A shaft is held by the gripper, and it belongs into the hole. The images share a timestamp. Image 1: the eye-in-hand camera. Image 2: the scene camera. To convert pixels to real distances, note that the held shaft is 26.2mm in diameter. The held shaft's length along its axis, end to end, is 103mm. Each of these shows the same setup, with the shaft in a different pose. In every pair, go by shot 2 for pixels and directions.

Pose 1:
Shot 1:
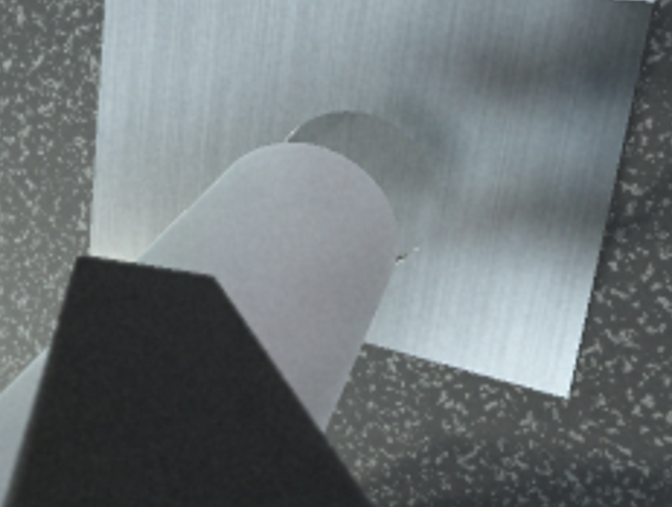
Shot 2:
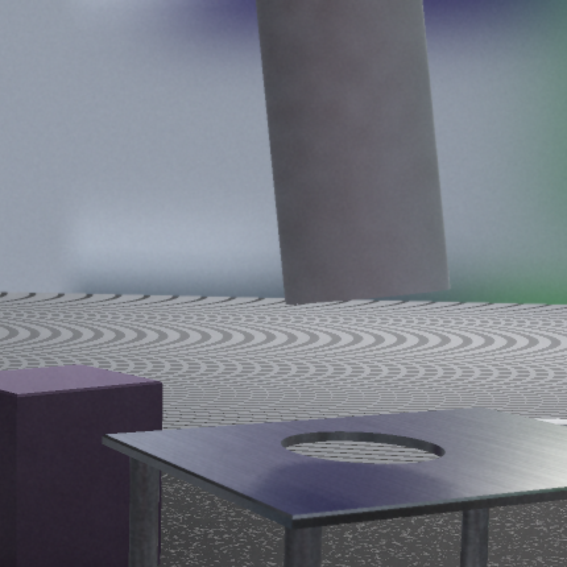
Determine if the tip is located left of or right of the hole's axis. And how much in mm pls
0.0 mm
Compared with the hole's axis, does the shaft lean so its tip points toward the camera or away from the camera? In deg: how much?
toward, 3.0°
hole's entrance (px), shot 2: (361, 446)

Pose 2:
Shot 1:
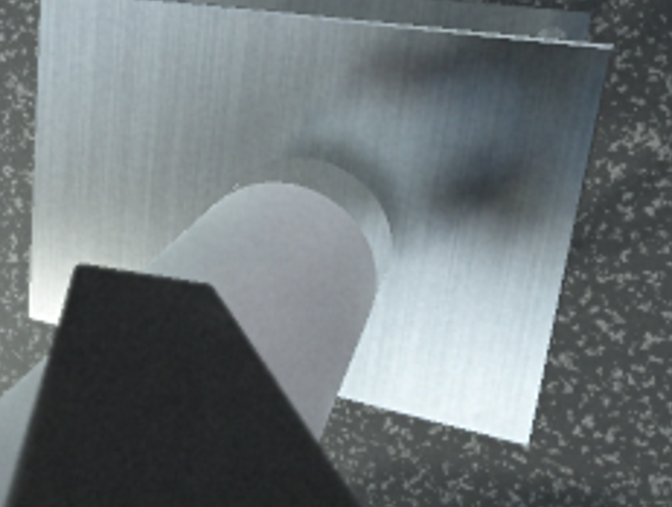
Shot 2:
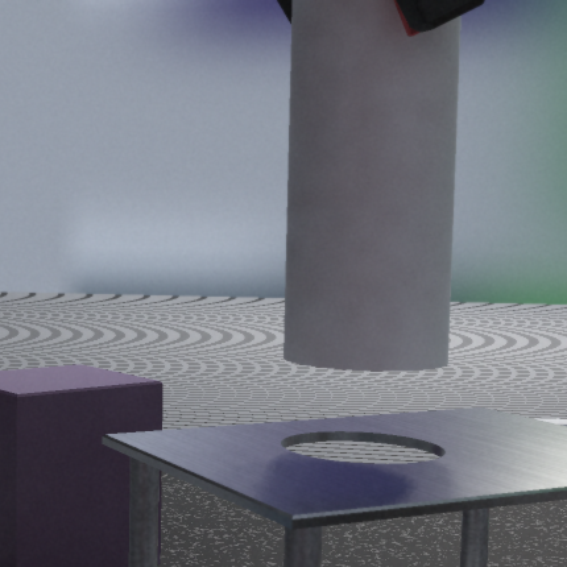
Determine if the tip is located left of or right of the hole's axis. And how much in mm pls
0.0 mm
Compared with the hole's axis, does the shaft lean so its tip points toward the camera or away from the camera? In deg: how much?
0.0°
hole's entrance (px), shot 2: (361, 446)

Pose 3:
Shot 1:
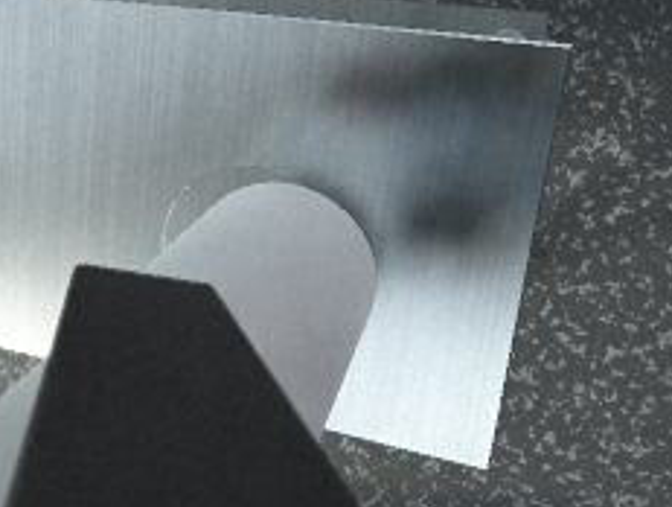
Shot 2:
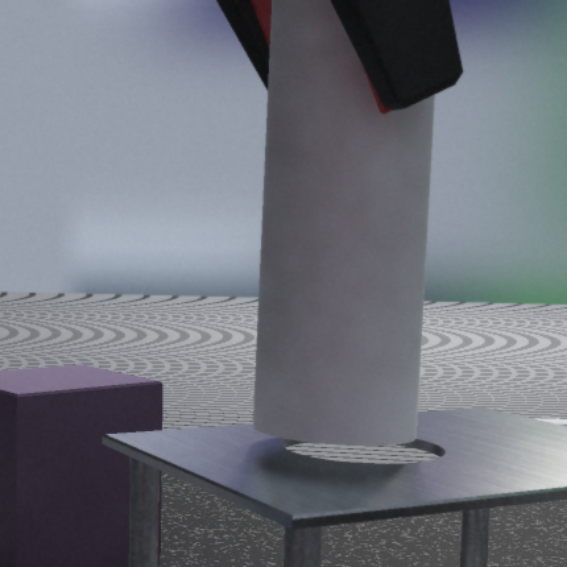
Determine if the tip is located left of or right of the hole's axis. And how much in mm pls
left, 4.6 mm
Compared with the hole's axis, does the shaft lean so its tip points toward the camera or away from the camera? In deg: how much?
toward, 1.7°
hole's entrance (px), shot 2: (361, 446)
